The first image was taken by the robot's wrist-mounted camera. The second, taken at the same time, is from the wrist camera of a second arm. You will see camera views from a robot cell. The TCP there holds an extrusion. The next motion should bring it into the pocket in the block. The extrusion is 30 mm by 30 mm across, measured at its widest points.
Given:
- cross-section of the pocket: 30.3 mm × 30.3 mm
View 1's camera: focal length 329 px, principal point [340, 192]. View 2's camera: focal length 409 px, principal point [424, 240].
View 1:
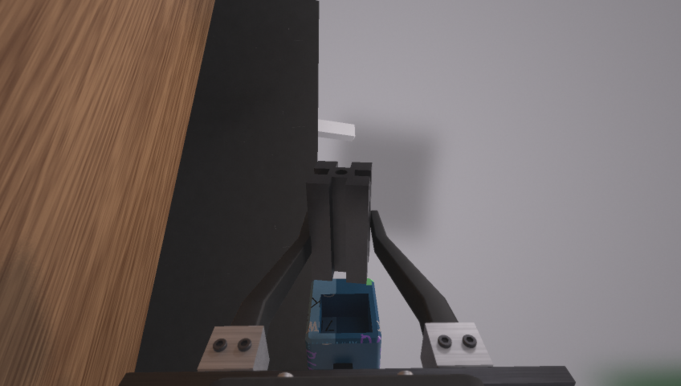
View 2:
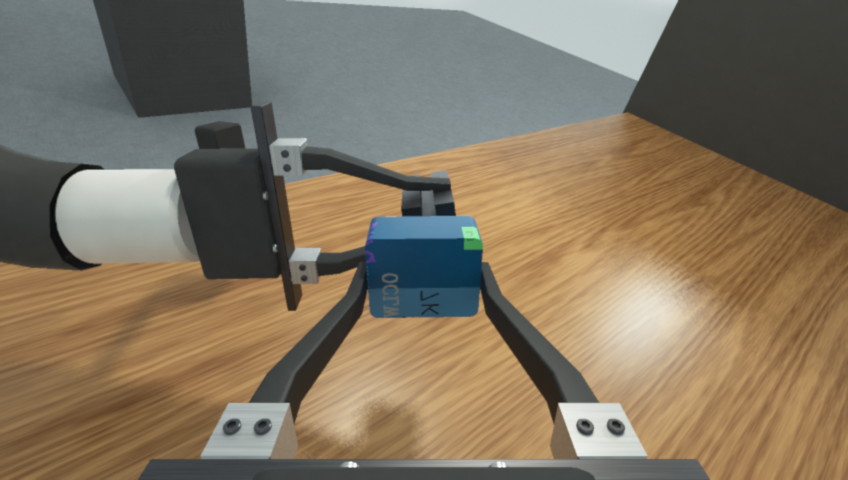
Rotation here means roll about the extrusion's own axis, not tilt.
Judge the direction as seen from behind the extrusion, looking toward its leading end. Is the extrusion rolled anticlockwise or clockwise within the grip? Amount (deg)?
clockwise, 8 deg

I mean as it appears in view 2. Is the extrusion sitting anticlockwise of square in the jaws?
yes

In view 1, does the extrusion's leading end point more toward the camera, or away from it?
away
